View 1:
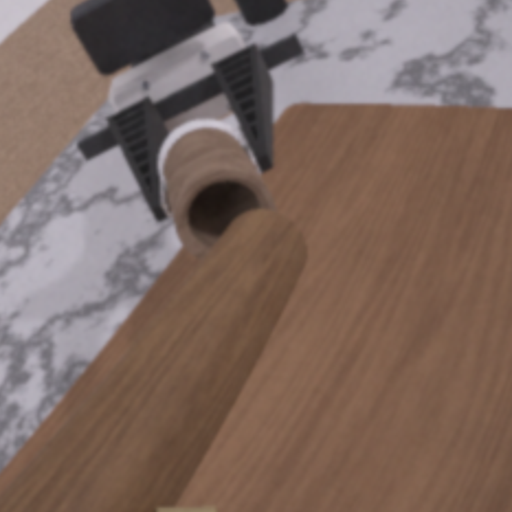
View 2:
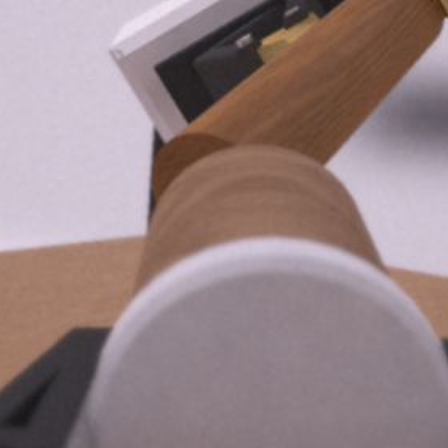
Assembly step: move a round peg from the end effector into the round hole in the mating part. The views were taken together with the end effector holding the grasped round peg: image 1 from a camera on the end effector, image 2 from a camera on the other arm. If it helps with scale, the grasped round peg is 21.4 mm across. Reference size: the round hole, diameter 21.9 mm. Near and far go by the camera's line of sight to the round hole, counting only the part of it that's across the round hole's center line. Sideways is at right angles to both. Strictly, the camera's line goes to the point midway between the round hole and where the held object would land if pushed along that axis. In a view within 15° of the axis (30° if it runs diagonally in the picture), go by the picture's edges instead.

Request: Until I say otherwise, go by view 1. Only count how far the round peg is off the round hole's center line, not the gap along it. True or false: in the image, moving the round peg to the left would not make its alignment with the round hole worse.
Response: True
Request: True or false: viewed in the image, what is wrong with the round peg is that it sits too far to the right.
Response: True
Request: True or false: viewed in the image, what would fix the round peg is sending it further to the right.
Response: False
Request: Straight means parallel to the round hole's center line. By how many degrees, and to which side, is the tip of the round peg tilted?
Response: 27° to the right
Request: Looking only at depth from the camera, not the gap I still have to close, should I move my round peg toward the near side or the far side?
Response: Toward the far side.
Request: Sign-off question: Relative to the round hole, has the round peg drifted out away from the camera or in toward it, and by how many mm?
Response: In toward the camera, 1.0 mm
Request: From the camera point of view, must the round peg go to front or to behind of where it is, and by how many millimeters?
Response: To behind, 1.0 mm
